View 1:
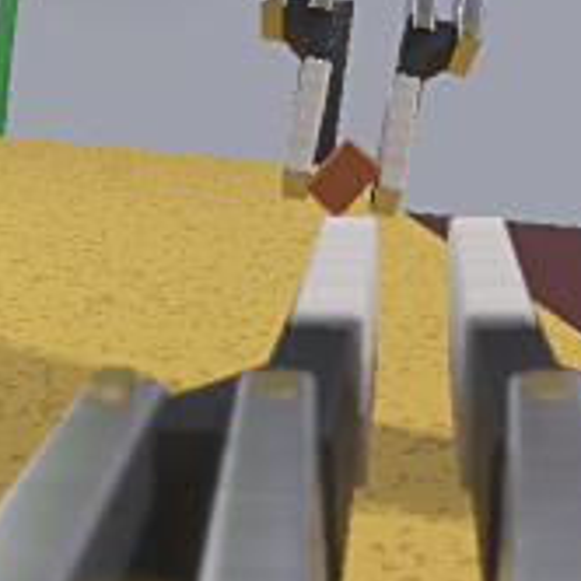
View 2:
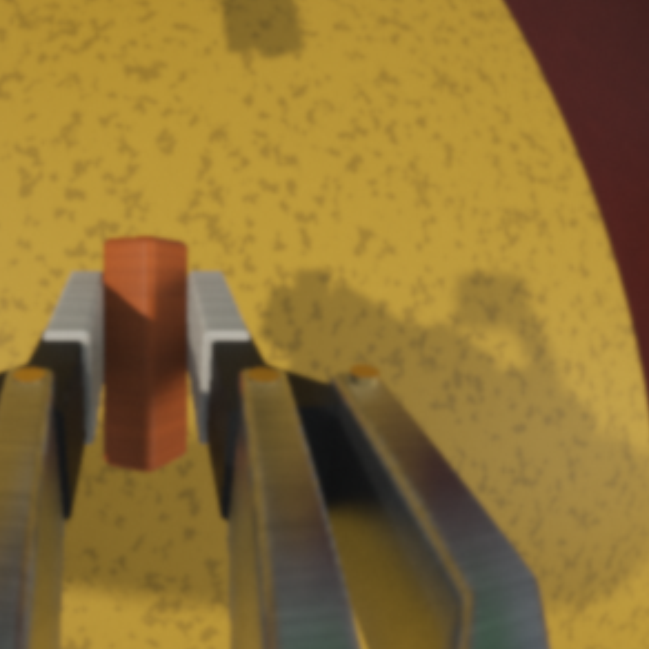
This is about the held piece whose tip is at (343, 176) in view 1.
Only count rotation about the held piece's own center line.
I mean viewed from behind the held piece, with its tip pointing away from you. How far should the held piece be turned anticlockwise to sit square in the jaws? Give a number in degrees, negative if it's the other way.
-31.3
